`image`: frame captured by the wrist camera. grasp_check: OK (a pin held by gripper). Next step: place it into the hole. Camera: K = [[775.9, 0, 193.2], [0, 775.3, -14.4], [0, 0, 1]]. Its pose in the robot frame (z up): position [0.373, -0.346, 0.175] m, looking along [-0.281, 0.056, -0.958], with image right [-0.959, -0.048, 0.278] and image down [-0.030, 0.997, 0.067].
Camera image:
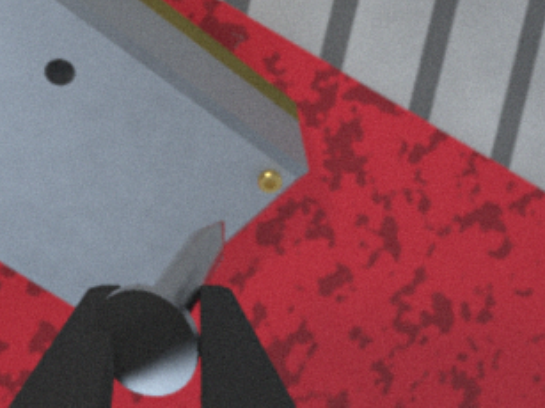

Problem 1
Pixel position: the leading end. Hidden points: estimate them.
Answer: [221, 222]
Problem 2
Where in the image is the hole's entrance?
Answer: [59, 72]
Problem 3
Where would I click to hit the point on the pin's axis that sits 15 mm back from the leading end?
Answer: [183, 282]
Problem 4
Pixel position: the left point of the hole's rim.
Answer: [44, 70]
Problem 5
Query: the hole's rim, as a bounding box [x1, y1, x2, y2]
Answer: [44, 58, 75, 85]
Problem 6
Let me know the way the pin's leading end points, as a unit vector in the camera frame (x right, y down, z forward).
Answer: [0.31, -0.14, 0.94]
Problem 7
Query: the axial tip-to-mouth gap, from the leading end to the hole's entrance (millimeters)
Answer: 43
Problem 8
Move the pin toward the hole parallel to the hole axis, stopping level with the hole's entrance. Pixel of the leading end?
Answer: [213, 56]
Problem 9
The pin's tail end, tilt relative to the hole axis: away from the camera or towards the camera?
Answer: Towards
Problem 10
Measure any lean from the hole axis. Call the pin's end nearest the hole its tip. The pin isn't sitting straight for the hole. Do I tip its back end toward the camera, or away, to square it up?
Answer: Away
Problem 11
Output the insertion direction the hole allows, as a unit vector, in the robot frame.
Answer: [-0.25, -0.35, -0.90]
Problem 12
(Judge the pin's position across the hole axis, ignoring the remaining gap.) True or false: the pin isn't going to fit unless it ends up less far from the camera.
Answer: False
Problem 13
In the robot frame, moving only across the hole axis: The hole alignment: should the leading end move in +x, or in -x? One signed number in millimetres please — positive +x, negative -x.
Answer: 26
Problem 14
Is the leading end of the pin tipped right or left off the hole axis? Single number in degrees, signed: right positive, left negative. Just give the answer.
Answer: 20
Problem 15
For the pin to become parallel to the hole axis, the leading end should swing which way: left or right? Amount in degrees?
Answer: 20° left
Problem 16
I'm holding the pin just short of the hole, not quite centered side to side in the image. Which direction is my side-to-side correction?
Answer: Leftward.
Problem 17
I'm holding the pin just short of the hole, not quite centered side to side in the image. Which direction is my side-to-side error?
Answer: Rightward.
